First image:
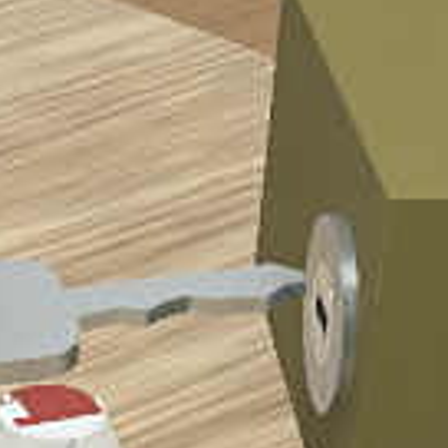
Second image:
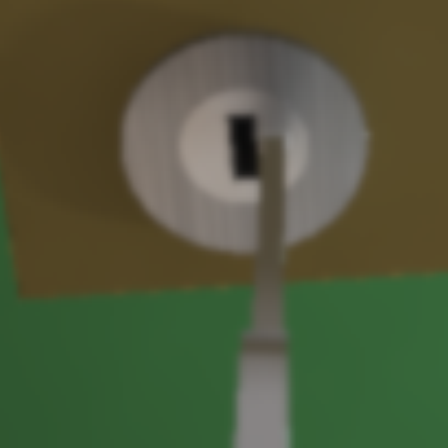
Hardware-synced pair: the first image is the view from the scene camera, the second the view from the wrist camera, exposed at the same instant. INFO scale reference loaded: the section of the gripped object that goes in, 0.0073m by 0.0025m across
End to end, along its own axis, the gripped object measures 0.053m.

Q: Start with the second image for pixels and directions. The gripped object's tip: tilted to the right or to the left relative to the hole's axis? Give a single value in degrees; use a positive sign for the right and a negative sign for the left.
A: 1.4

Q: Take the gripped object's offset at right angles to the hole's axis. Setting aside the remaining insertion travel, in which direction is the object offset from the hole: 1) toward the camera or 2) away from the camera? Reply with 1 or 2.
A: 1

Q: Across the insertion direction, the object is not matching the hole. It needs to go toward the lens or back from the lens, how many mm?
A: Back from the lens, 2.1 mm.

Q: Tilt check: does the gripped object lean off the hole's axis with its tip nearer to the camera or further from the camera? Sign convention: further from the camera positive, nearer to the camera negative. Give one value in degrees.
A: -11.3

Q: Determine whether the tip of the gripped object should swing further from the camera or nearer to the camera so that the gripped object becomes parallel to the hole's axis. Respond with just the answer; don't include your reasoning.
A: Further

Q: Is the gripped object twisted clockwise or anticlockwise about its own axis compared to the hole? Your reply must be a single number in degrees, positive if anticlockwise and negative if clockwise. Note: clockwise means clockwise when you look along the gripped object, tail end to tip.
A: -4.6
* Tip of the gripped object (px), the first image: [304, 284]
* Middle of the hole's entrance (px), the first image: [321, 313]
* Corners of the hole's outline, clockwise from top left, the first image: [318, 288], [328, 318], [325, 339], [315, 309]
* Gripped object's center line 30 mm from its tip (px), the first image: [69, 312]
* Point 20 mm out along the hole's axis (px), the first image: [159, 312]
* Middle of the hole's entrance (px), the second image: [244, 147]
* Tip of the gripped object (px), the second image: [274, 140]
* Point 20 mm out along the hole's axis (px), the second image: [240, 267]
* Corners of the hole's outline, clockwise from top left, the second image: [226, 114], [255, 112], [261, 179], [232, 180]
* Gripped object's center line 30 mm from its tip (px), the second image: [266, 396]
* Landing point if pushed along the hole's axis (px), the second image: [274, 129]
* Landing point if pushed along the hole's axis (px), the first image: [322, 284]
